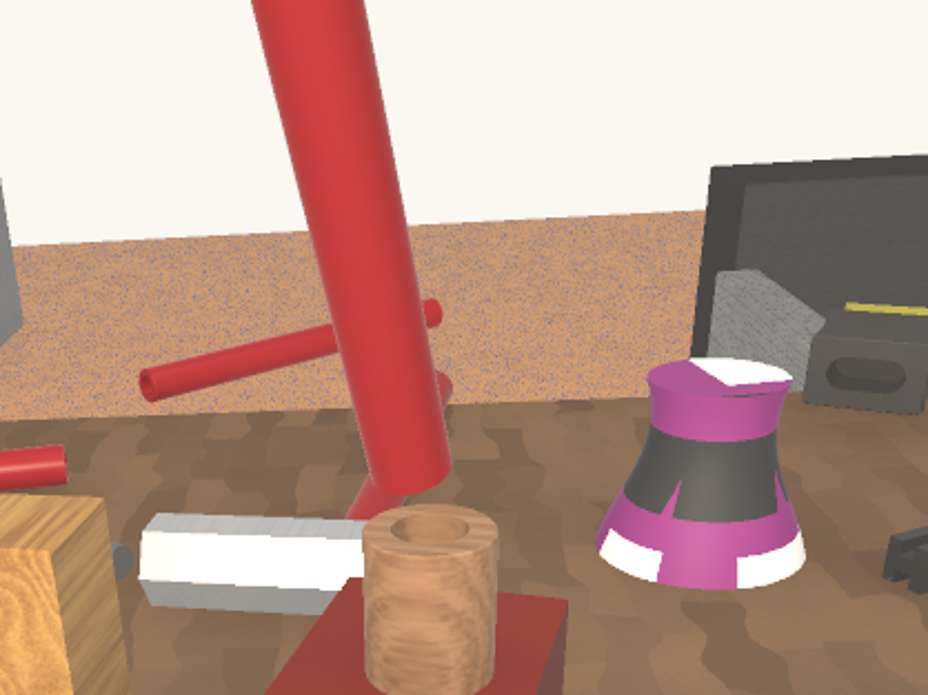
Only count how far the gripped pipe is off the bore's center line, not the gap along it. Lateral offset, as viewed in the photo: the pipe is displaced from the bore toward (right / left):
Left
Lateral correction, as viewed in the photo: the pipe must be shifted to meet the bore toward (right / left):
Right
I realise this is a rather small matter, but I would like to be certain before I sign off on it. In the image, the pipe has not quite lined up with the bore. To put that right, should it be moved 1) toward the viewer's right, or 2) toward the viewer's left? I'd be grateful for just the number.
1
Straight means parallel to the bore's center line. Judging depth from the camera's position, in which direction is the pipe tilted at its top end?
Toward the camera's position
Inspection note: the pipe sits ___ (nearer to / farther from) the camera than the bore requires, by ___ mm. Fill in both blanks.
Nearer to, 9.0 mm
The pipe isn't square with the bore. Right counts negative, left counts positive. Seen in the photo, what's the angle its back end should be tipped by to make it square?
-10°
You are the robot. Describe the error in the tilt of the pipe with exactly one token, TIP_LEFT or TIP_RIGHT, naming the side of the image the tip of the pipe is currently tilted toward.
TIP_RIGHT
